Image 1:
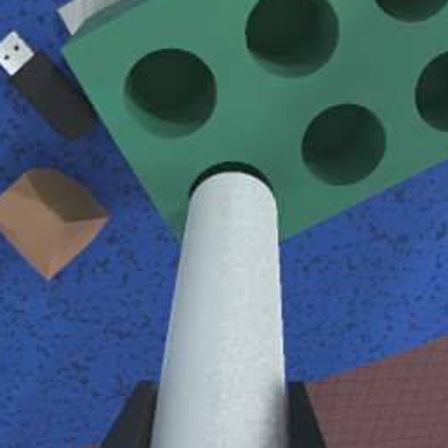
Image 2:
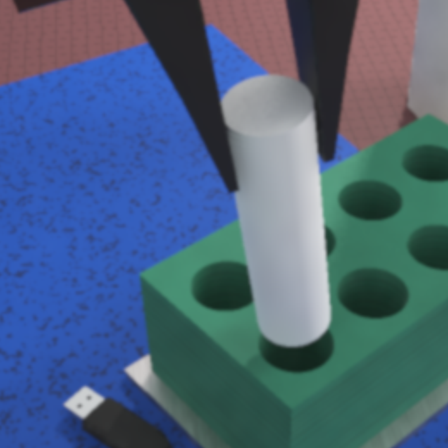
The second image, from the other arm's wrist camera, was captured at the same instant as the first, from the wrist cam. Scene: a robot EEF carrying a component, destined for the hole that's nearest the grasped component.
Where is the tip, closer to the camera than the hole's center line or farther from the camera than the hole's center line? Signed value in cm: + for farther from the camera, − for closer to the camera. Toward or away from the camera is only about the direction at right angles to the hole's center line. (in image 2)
0.23
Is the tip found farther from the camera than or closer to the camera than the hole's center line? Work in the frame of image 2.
Farther
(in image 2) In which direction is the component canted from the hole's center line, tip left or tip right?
Right
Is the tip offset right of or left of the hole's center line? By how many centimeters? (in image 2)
0.11 cm left
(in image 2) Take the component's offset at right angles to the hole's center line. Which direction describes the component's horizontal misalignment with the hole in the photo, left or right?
Left
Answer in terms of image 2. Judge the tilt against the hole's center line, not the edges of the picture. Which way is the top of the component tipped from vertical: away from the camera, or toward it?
toward
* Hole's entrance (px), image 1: (230, 201)
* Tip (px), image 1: (233, 210)
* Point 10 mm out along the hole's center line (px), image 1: (234, 217)
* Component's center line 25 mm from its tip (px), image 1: (229, 263)
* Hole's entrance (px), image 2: (296, 343)
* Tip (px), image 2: (293, 316)
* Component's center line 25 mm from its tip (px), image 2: (287, 269)
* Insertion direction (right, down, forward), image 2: [-0.01, 0.72, 0.69]
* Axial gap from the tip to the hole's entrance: 1.10 cm
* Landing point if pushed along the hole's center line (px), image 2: (293, 338)
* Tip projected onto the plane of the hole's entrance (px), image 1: (229, 194)
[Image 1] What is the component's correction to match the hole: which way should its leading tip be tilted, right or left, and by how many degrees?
Left, 8 degrees
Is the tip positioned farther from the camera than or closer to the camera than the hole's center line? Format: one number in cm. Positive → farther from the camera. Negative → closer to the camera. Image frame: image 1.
-0.26
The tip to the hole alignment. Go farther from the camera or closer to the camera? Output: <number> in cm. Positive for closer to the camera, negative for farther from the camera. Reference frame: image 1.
-0.26
